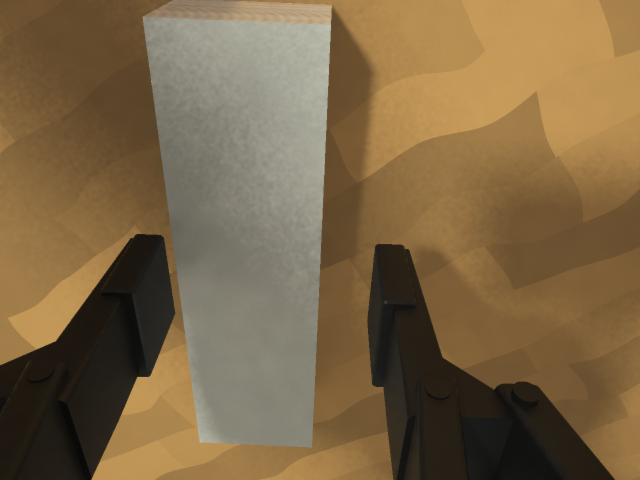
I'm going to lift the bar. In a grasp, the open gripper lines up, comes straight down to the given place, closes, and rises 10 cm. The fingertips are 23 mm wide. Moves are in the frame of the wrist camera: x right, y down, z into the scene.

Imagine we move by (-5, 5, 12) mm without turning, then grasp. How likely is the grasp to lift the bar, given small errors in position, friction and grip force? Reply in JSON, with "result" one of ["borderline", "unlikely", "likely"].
{"result": "unlikely"}
